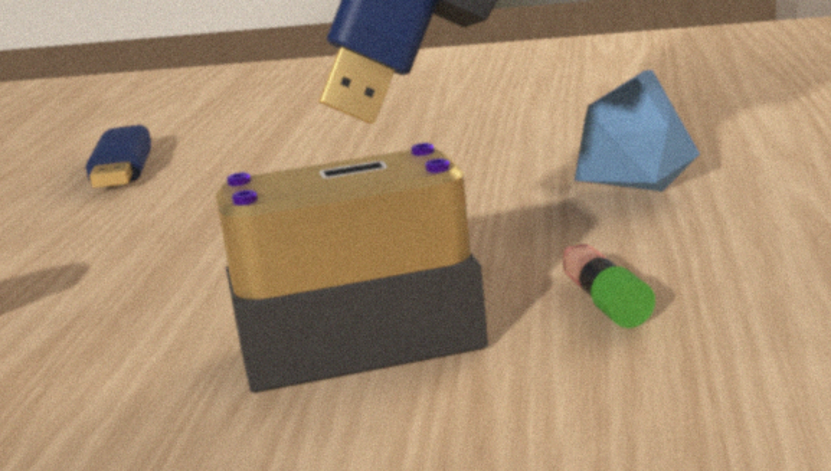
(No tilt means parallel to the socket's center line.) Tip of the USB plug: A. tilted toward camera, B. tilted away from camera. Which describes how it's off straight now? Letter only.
A

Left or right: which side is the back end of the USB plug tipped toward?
Right

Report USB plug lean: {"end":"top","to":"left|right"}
{"end":"top","to":"right"}

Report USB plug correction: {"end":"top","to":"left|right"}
{"end":"top","to":"left"}
